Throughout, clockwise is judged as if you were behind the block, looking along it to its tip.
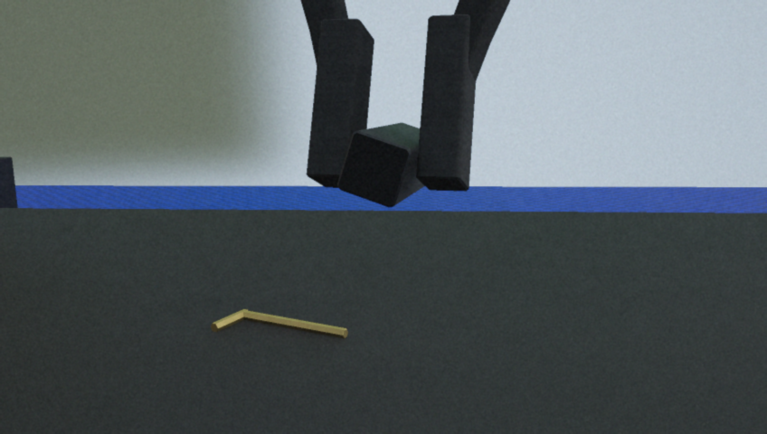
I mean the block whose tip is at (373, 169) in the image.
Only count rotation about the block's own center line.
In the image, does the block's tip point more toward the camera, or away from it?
Toward
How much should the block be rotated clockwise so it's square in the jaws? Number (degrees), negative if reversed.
18
